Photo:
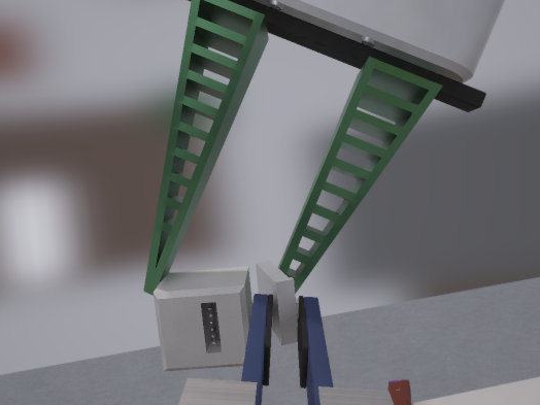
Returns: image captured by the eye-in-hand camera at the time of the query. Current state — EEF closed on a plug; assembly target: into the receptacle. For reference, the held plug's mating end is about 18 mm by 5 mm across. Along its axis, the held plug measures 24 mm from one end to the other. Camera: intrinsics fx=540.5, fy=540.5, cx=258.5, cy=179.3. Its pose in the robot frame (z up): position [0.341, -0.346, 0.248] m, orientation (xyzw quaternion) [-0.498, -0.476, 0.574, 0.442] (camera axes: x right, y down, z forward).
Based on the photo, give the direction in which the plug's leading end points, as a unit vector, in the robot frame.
[-0.92, -0.35, 0.20]

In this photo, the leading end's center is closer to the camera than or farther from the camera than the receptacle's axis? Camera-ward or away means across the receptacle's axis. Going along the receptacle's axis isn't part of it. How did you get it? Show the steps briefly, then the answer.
Leading end at (264, 287), receptacle at (211, 328)
Gap along the axis ≈ 0.8 mm
Pushed straight in, it lands at (264, 286)
Its miss has a component of 52.2 px closer to the camera
Scale that way ≈ 2.78 px/mm
Offset = 52.2 / 2.78 = 18.8 mm
Answer: Closer

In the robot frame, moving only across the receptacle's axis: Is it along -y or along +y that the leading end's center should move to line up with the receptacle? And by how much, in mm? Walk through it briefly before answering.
Move right ≈ -14.9 mm, along [-0.11, 0.93, -0.36]
Move farther from the camera ≈ 18.8 mm, along [-0.17, -0.37, -0.91]
y: -14.9 × 0.93 + 18.8 × -0.37 = -20.8 mm
Answer: 20.8 mm -y

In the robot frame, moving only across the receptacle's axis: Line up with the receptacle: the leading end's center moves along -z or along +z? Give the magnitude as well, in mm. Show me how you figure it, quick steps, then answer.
Move right ≈ -14.9 mm, along [-0.11, 0.93, -0.36]
Move farther from the camera ≈ 18.8 mm, along [-0.17, -0.37, -0.91]
z: -14.9 × -0.36 + 18.8 × -0.91 = -11.7 mm
Answer: 11.7 mm -z

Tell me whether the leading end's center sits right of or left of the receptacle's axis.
Right

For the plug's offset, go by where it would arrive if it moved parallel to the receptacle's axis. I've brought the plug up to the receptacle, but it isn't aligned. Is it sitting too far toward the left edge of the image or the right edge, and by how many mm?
The right edge, 14.9 mm

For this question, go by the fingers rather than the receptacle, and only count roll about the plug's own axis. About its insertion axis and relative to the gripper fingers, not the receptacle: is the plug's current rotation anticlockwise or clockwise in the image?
anticlockwise

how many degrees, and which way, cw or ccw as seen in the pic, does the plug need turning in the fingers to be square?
8° cw

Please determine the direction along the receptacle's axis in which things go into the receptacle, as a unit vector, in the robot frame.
[-0.98, -0.04, 0.19]

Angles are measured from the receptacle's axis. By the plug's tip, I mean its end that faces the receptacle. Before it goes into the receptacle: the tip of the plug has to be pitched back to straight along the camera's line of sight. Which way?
Toward the lens

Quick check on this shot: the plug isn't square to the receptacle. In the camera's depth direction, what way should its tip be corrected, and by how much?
Toward the camera, 6°

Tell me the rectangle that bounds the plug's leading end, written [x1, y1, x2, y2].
[255, 260, 274, 313]

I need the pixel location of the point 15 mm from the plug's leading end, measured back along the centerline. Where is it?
(278, 301)

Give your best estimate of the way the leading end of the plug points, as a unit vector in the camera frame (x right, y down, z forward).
[-0.27, -0.12, 0.96]

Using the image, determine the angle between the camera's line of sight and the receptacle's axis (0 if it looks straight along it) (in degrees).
25
